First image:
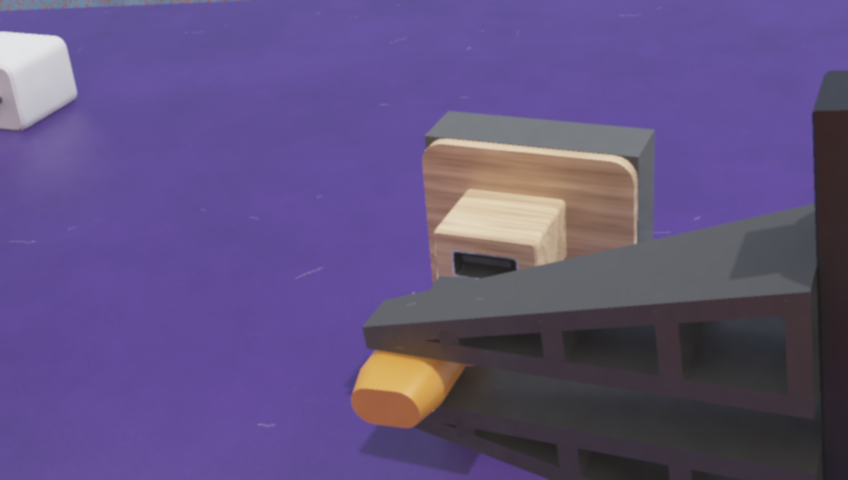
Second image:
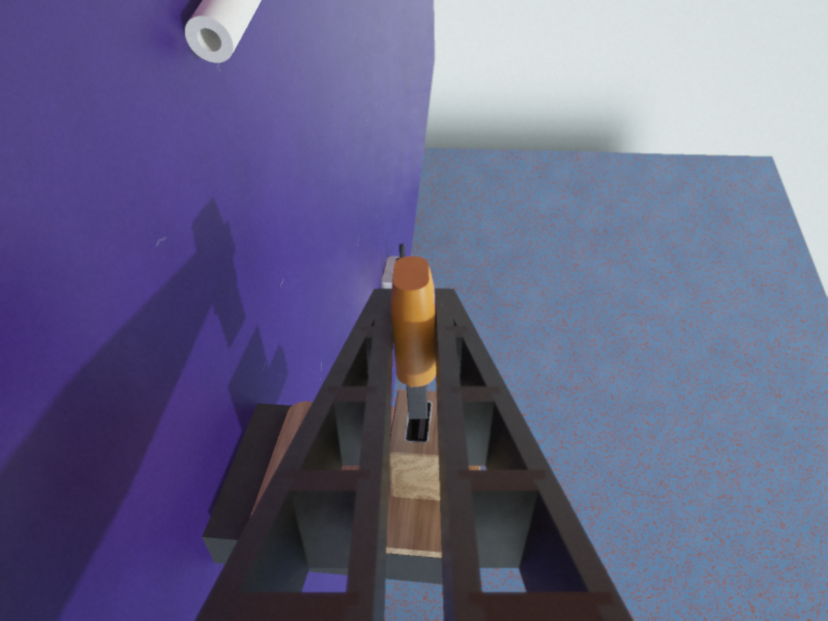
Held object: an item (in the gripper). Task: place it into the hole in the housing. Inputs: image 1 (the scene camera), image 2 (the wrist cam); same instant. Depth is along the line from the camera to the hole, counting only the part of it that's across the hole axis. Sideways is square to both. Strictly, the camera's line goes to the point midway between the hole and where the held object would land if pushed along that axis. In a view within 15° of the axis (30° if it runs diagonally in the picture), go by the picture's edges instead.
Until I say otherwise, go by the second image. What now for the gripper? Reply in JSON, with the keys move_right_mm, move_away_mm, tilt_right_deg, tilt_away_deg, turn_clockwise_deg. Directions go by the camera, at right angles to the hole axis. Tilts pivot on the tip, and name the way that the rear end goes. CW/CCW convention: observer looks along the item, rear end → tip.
{"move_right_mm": 0.1, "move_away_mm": -0.1, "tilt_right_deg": 1, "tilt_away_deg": -1, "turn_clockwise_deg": 6}
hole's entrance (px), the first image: (485, 267)
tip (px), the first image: (470, 287)
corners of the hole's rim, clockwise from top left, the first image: (453, 251), (516, 259), (517, 283), (454, 274)
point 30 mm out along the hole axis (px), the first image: (423, 353)
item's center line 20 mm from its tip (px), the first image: (427, 348)
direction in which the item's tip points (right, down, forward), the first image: [0.40, -0.49, 0.78]
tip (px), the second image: (417, 400)
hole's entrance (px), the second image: (418, 420)
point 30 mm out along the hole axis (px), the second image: (416, 330)
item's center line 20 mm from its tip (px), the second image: (414, 337)
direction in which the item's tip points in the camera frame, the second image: [0.04, 0.79, 0.62]
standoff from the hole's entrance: 7.4 mm
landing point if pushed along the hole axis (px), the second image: (418, 420)
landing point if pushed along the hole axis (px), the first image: (484, 267)
